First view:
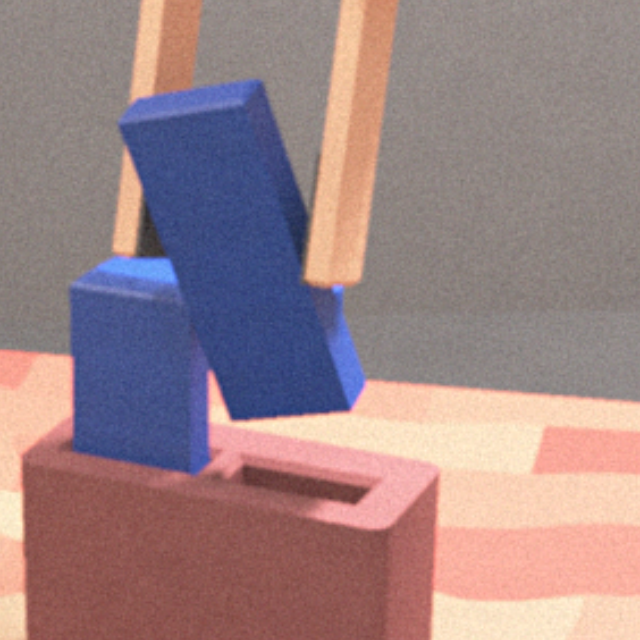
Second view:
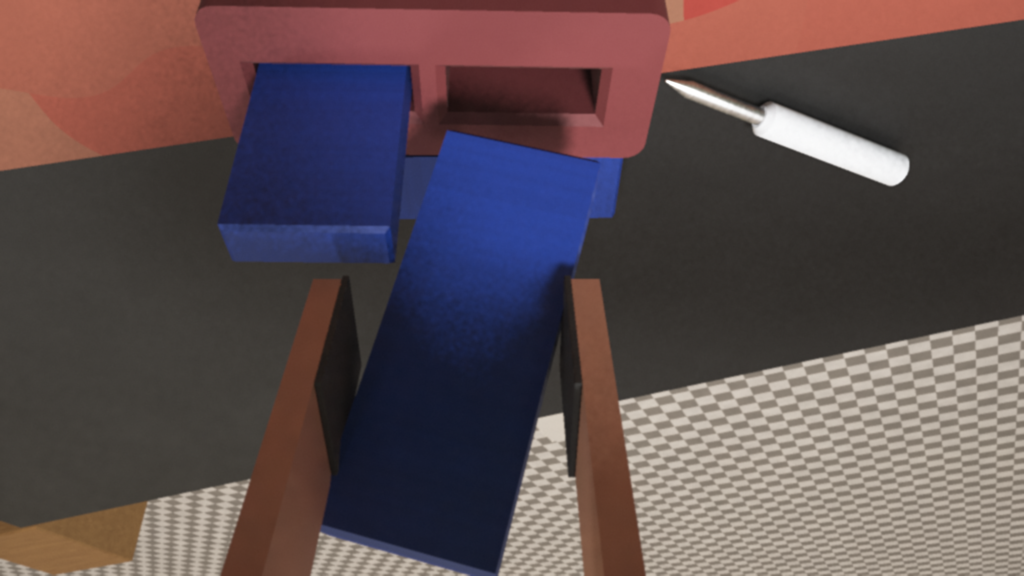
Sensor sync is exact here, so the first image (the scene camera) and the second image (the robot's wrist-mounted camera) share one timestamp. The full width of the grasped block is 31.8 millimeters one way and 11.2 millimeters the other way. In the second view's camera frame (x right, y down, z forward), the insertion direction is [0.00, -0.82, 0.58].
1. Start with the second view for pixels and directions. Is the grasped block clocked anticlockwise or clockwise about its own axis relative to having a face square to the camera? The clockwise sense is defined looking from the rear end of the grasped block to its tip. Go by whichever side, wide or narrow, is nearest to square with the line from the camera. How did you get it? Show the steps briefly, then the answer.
Across its tip, its midline runs from x=455, y=142 to x=594, y=172
Square to the camera, that would run from x=455, y=136 to x=593, y=178
So it's rolled about 9° anticlockwise
Final answer: anticlockwise

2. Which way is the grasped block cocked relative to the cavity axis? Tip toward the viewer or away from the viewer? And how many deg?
toward, 12°

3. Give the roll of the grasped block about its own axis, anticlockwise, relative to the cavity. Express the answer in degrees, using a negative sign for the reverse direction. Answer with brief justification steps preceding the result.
Across its tip, its midline runs from x=455, y=142 to x=594, y=172
Matched to the cavity, that would run from x=455, y=141 to x=594, y=173
So it's rolled about 1° anticlockwise
Final answer: 1

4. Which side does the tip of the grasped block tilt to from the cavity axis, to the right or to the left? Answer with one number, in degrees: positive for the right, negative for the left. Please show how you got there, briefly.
Tip at x=524, y=157
50 mm back along its center line: x=456, y=383
If it were straight, that would be at x=528, y=368
The difference has a component of 74.5 px to the left
At about 5.6 px/mm, that's 74.5 / 5.6 = 13.3 mm
Its rear end leans asin(13.3 / 50) = 15° that way, so its tip points to the right
Final answer: 15
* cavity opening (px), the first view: x=297, y=478
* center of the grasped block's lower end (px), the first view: x=299, y=407
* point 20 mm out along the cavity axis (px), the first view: x=298, y=401
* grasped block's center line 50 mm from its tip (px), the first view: x=232, y=222
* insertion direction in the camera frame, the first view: [0.02, 0.88, 0.47]
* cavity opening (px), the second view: x=522, y=97
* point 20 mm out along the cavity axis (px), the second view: x=523, y=163
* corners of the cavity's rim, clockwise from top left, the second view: x=444, y=72, x=602, y=74, x=595, y=120, x=447, y=117
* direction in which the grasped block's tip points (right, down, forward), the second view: [0.26, -0.89, 0.37]
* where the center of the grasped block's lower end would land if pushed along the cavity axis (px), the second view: x=523, y=96
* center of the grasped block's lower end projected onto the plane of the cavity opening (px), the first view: x=297, y=478
